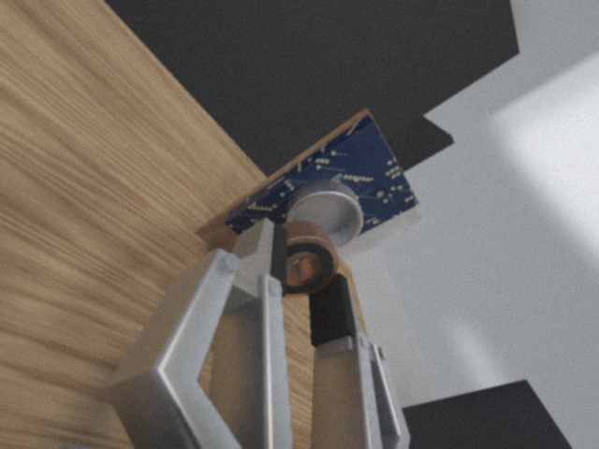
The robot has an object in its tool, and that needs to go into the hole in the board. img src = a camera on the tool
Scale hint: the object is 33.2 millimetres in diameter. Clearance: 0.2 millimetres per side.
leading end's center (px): [294, 252]
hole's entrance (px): [324, 224]
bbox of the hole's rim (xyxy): [291, 196, 358, 249]
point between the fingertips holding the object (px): [299, 262]
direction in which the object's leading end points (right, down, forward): [-0.19, -0.54, 0.82]
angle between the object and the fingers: 14.7 degrees
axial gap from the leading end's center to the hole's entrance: 21 mm
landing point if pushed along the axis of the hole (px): [294, 223]
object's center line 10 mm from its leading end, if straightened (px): [295, 269]
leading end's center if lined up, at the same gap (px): [329, 253]

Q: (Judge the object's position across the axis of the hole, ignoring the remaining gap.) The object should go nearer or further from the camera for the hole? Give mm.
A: Further, 3 mm.

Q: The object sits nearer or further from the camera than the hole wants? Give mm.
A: Nearer, 3 mm.

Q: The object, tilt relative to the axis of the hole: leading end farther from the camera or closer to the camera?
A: farther

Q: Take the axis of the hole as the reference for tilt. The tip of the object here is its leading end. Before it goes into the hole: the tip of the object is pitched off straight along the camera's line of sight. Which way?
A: Away from the lens

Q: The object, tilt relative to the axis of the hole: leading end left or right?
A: left
